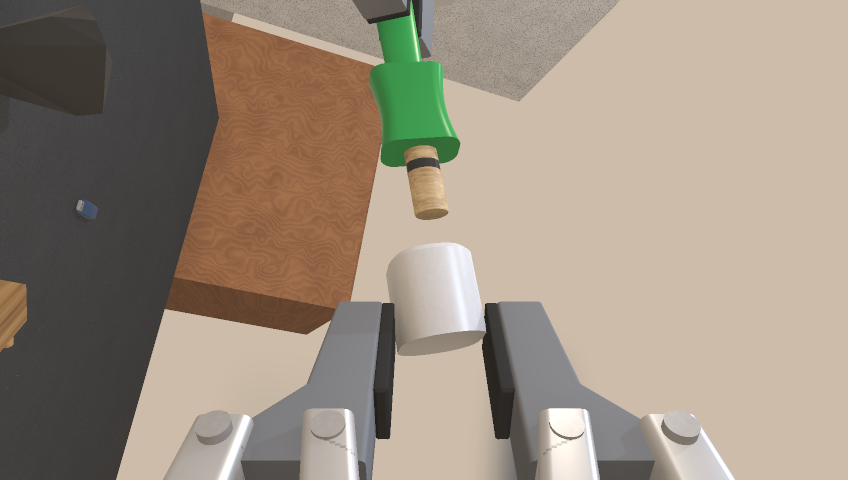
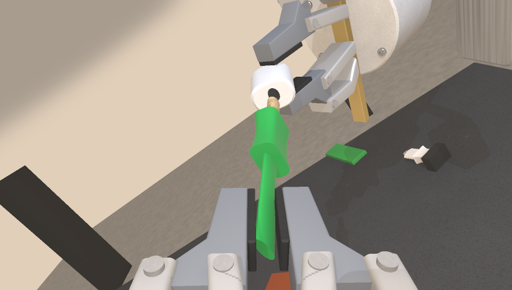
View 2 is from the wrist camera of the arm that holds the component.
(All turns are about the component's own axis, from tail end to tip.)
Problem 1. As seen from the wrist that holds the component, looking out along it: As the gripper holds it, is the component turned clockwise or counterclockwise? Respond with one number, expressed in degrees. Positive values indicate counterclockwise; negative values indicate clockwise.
26

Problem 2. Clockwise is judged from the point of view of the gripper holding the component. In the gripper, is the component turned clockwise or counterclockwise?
Counterclockwise

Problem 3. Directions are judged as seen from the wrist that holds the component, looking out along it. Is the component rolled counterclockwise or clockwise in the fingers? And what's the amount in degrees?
Counterclockwise, 26°

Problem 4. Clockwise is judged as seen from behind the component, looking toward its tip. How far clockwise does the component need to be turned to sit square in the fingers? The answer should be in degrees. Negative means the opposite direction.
26
